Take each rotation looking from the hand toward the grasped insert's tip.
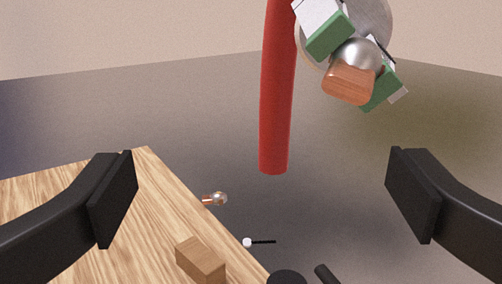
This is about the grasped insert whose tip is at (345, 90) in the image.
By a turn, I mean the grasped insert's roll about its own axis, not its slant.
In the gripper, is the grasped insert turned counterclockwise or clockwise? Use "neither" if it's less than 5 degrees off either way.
clockwise
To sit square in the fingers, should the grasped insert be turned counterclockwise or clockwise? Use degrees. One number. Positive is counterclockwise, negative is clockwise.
29
